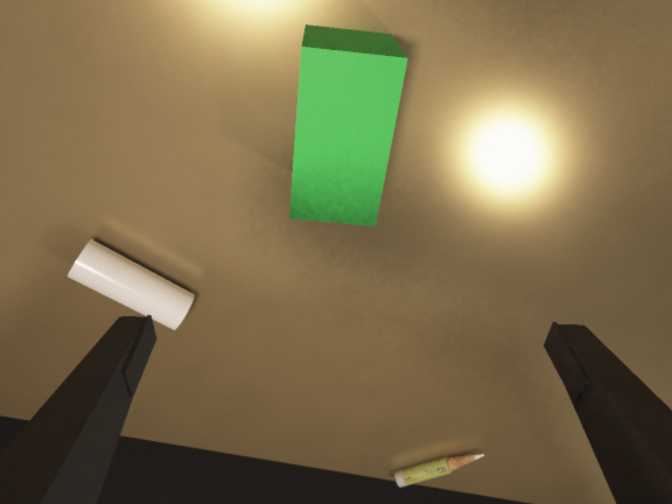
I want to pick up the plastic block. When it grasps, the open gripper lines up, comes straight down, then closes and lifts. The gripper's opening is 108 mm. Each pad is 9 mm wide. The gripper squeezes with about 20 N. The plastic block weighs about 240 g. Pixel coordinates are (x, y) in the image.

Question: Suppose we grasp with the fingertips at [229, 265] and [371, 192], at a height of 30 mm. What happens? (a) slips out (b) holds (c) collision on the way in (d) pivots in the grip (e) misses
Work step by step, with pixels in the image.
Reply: Way in: a finger hits the plastic block at [377, 216].
Answer: c
